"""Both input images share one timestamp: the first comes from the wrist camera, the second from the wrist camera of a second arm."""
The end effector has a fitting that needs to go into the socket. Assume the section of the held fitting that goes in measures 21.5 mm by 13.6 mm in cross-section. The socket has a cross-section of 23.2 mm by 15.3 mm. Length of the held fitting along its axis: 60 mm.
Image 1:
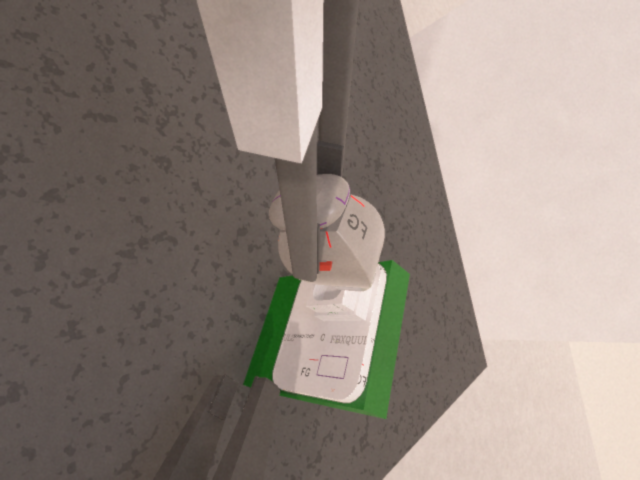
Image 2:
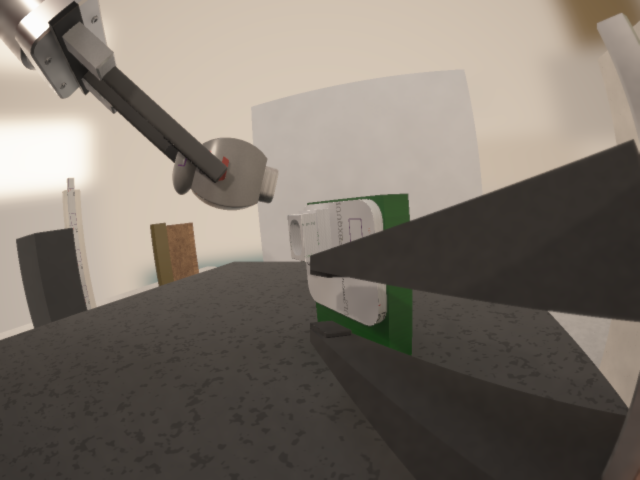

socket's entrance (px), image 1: [327, 287]
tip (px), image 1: [354, 279]
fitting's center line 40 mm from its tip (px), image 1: [321, 224]
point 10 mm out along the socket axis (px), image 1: [315, 280]
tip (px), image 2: [273, 186]
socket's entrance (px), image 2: [295, 237]
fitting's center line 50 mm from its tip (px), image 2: [192, 167]
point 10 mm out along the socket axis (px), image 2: [281, 239]
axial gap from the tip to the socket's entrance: 13.7 mm
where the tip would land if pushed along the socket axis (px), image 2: [294, 185]
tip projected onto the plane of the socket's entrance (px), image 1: [371, 291]

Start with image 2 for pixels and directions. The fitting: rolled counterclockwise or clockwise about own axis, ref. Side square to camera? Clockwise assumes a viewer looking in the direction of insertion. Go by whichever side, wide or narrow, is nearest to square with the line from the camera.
counterclockwise

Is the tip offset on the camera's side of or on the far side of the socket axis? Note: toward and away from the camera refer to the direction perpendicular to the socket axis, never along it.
camera's side

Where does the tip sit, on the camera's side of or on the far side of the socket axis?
camera's side

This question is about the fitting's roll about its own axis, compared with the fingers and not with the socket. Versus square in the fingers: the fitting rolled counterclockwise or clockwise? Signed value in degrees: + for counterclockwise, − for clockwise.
0

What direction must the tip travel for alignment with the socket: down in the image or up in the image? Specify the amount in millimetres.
down, 33.0 mm

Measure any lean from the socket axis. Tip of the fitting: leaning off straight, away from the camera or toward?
Toward

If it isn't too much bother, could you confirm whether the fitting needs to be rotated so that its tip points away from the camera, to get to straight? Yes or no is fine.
Yes

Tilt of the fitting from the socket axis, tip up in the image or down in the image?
down

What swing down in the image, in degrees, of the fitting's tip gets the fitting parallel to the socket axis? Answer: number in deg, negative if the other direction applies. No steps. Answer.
-18
